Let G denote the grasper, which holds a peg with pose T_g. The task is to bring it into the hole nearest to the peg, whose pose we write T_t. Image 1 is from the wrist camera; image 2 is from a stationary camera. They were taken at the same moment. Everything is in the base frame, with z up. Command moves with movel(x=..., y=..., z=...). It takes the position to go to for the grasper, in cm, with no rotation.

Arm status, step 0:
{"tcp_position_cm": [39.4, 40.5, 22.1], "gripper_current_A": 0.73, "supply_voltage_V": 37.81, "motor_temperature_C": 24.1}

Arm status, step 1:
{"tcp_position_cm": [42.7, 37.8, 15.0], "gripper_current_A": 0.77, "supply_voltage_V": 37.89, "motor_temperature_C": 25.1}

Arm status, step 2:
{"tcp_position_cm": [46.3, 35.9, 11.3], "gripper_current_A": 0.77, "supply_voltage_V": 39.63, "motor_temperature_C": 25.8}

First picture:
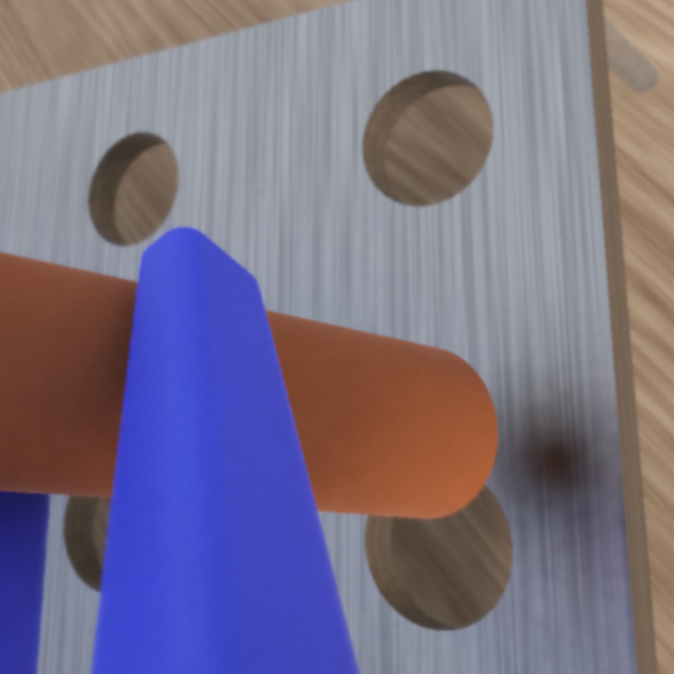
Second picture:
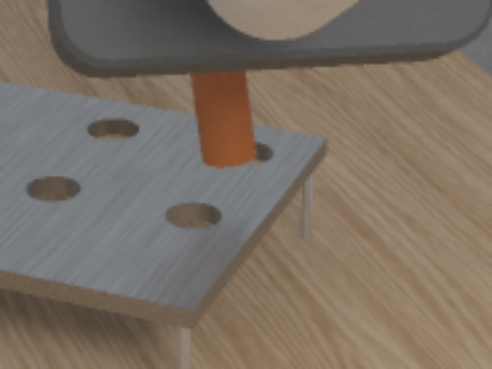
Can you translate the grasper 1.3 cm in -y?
movel(x=46.3, y=34.6, z=11.3)

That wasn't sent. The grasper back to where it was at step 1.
movel(x=42.7, y=37.8, z=15.0)

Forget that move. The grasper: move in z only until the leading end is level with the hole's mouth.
movel(x=46.3, y=35.9, z=9.3)
